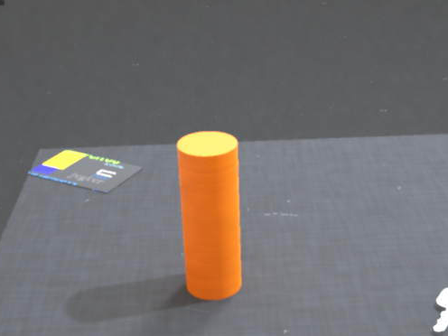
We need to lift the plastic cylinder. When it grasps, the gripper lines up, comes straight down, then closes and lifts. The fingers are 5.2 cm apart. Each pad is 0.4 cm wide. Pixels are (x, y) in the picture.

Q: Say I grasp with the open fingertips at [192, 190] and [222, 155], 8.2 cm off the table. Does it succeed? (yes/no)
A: yes
